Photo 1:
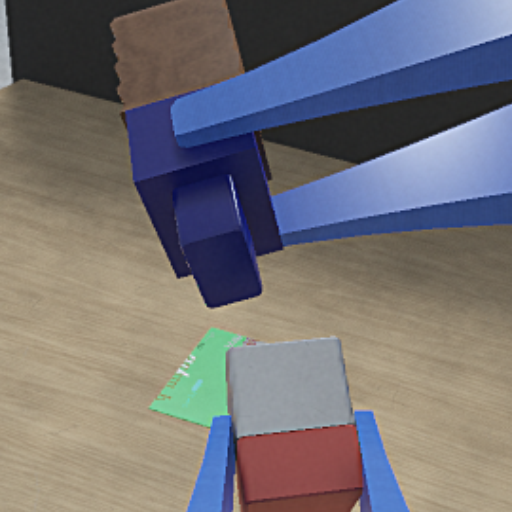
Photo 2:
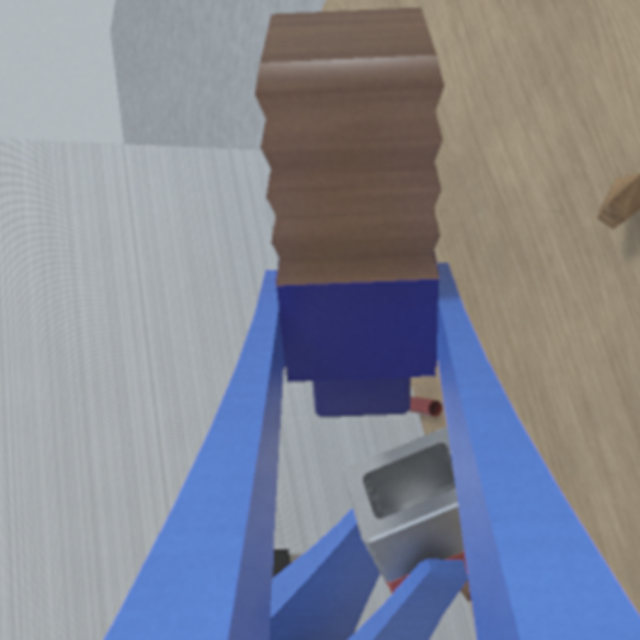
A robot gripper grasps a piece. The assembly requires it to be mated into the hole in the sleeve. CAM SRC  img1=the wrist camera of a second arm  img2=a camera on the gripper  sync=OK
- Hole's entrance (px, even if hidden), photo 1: (279, 370)
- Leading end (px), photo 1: (223, 271)
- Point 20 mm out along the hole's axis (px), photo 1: (263, 262)
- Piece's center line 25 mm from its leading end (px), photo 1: (205, 174)
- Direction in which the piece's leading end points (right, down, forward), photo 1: [0.18, 0.82, -0.54]
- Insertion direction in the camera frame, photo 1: [0.14, 0.94, -0.30]
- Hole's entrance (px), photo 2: (411, 479)
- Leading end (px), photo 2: (362, 396)
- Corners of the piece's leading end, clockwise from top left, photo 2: (317, 379), (405, 376), (409, 414), (316, 418)
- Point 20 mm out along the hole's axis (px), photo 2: (381, 410)
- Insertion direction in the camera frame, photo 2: [0.30, 0.74, 0.60]
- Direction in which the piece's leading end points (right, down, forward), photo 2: [0.04, 0.83, 0.56]
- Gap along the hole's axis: 18 mm
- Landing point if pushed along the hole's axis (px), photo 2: (389, 456)
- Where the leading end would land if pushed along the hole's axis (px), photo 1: (236, 370)
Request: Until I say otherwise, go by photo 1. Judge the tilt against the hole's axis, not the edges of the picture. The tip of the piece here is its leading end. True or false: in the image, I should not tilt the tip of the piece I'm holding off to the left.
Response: False
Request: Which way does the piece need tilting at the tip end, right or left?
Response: Left
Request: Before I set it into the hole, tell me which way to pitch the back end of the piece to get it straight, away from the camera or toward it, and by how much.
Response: Toward the camera by 16°
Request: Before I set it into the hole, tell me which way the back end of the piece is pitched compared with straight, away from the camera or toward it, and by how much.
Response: Away from the camera by 16°
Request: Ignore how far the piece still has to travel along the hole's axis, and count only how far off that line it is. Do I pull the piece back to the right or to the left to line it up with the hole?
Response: right
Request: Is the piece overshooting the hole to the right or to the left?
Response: left
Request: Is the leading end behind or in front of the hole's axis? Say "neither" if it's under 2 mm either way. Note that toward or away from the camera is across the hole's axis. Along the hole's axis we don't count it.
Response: In front
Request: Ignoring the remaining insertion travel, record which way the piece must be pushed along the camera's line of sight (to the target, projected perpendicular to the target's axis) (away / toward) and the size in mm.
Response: Away, 3 mm
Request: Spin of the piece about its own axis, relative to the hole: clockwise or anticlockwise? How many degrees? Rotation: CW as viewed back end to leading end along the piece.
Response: 12° clockwise
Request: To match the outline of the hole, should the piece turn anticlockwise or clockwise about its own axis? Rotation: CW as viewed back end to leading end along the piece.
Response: Anticlockwise
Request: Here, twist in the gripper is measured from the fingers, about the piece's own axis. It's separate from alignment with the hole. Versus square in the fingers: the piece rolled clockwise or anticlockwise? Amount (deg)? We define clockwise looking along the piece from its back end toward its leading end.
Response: 0°
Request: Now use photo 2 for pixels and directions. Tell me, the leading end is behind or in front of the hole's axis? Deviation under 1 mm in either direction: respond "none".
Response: Behind
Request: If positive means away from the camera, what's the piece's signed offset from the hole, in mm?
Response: +7 mm
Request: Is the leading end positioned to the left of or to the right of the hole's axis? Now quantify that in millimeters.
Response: 2 mm left
